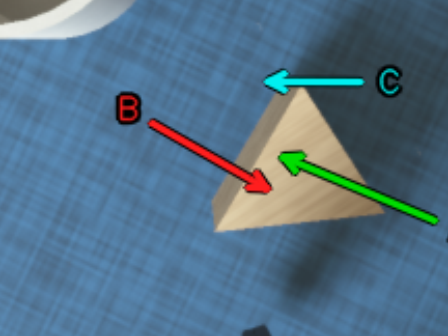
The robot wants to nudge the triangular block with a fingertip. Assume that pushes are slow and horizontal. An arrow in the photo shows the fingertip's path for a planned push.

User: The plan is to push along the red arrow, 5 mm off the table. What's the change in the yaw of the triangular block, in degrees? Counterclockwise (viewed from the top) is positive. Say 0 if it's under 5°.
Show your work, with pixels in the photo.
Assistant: The push goes from (151, 123) to (266, 188).
In the photo, it goes mostly right.
The center of mass is at (291, 164). Projected to the push's height, it's at (285, 156).
The push's line passes below the center of mass.
Pushing right, below the center of mass, turns it counterclockwise.
Answer: 46
